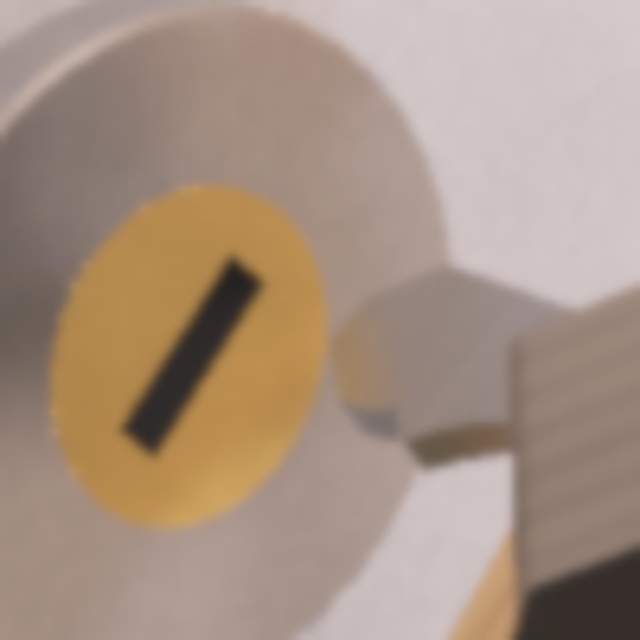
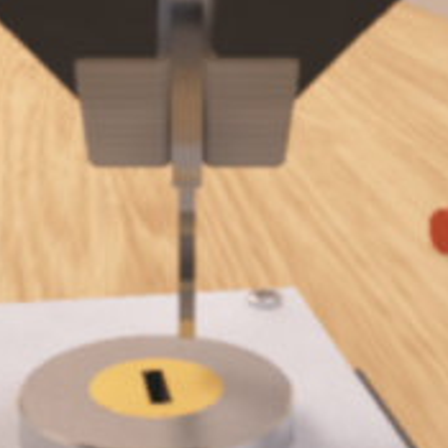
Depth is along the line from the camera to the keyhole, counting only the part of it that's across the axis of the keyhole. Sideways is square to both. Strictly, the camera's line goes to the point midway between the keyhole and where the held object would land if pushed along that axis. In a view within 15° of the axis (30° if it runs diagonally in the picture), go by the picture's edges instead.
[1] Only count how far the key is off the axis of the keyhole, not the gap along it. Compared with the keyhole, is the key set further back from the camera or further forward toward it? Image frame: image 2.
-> Further back
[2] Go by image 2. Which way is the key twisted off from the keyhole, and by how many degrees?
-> Clockwise, 9°
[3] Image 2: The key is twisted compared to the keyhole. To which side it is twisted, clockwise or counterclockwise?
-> Clockwise
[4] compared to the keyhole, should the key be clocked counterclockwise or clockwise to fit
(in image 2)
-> counterclockwise
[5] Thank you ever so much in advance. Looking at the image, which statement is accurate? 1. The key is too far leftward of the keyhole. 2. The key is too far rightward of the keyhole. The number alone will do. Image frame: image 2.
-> 2
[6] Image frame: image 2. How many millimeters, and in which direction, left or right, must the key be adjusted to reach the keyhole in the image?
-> 3.3 mm, left
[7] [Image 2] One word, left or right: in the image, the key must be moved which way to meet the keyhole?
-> left
